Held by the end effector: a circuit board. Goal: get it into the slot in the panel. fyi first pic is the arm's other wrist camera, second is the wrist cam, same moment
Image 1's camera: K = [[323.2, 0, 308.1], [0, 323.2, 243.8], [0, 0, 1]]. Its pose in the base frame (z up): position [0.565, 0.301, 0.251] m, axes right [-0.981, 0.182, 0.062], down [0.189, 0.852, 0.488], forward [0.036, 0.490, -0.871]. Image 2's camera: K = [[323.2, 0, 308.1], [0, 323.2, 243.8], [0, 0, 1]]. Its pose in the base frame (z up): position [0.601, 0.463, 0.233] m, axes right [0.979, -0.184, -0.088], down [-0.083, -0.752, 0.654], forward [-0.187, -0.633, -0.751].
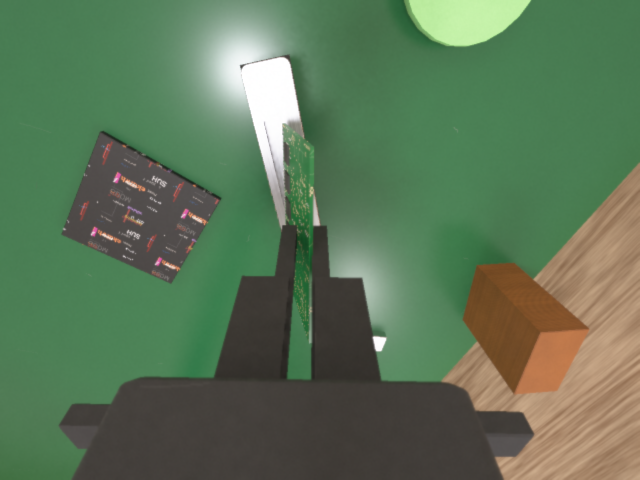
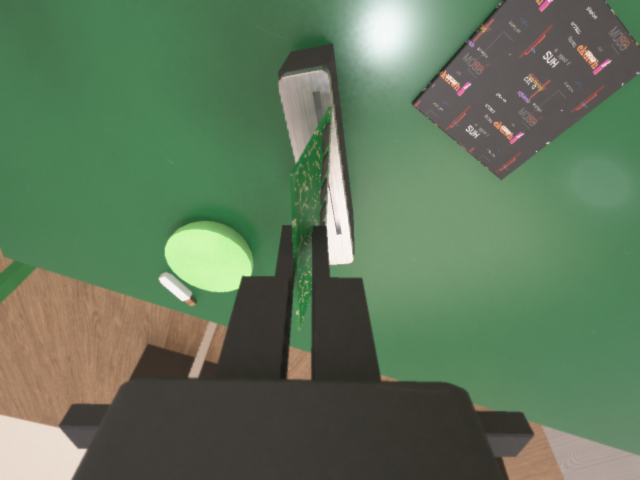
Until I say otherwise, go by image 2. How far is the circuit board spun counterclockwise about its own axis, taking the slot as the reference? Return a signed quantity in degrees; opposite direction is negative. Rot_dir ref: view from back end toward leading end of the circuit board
-10.9
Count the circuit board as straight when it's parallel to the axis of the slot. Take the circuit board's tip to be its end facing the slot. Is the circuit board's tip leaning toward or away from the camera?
It's leaning toward the camera.
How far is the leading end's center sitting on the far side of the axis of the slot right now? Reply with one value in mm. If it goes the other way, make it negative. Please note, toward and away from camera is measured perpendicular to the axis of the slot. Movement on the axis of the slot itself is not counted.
+1.2
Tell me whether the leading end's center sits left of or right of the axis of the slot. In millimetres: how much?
Left, 0.7 mm
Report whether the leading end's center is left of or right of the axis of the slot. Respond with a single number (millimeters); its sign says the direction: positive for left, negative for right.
+0.7
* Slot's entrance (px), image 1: (284, 198)
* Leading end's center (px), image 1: (285, 206)
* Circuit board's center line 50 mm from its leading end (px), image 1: (304, 246)
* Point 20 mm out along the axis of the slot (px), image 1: (284, 211)
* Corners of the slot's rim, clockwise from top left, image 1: (263, 122), (269, 120), (301, 259), (296, 260)
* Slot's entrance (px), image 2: (329, 174)
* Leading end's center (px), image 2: (327, 189)
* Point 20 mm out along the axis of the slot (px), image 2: (328, 192)
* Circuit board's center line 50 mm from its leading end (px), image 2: (303, 250)
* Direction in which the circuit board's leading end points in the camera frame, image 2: [0.25, -0.66, 0.71]
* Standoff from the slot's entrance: 15.3 mm
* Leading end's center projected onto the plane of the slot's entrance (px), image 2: (328, 175)
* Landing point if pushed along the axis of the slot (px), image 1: (285, 196)
